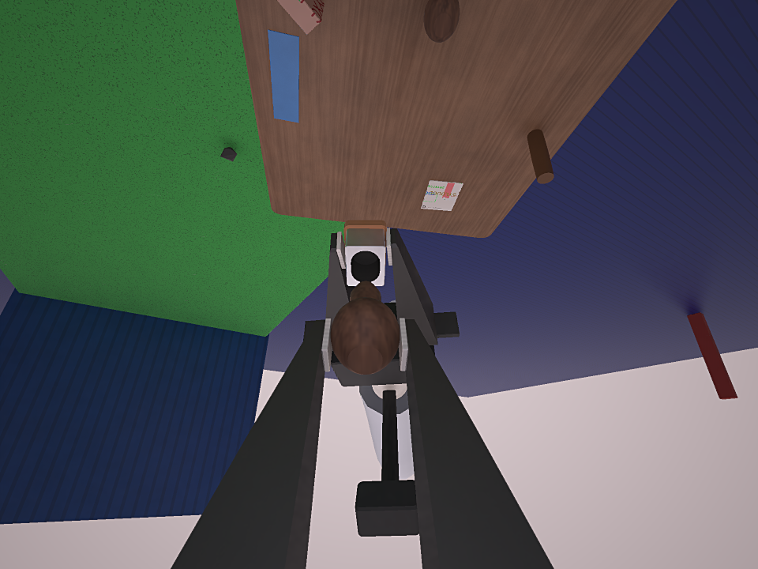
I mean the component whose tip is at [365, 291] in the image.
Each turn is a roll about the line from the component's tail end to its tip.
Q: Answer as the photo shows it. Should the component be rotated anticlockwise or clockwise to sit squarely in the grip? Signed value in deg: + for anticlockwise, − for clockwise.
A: 0
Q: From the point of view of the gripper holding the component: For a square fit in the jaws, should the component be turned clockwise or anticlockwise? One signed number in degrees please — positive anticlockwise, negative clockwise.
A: 0
